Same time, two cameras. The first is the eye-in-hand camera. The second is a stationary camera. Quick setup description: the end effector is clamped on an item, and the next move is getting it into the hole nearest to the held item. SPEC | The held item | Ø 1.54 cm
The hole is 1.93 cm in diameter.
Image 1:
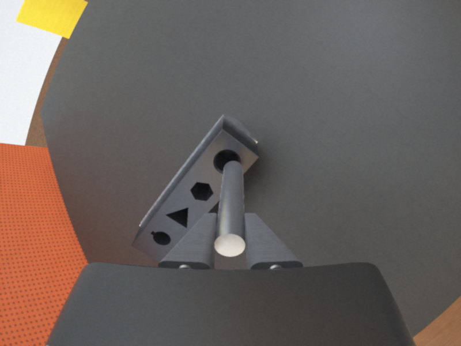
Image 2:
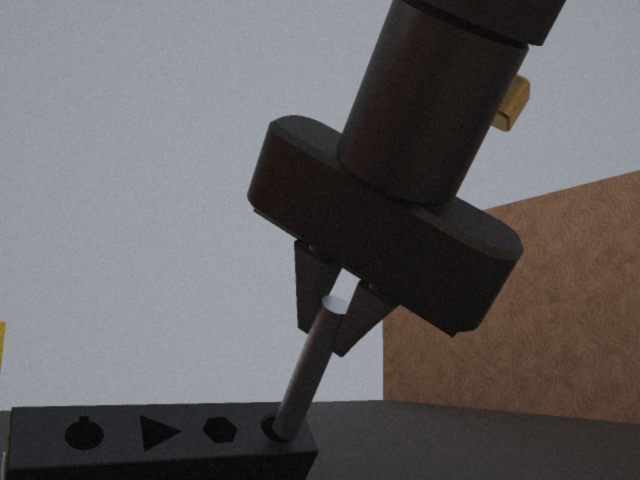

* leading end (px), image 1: [233, 169]
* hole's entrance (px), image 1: [227, 162]
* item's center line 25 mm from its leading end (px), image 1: [232, 184]
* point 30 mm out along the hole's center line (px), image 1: [226, 180]
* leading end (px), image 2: [285, 428]
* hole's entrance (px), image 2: [279, 427]
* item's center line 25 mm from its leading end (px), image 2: [298, 396]
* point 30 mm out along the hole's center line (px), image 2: [295, 390]
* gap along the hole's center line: 6.1 mm
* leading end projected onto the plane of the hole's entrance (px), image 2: [282, 436]
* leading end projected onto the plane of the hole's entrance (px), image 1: [233, 166]
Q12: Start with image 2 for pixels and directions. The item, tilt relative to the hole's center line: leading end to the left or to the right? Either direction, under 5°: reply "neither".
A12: neither
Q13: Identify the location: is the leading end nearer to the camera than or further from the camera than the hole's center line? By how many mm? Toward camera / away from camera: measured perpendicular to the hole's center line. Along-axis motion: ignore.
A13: 5.0 mm nearer
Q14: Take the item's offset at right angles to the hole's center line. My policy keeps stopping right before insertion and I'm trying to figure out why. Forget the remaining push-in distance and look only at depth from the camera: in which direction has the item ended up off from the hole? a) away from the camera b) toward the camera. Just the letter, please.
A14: b
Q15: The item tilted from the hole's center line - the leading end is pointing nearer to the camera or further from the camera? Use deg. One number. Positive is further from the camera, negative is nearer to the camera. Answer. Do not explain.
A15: -1
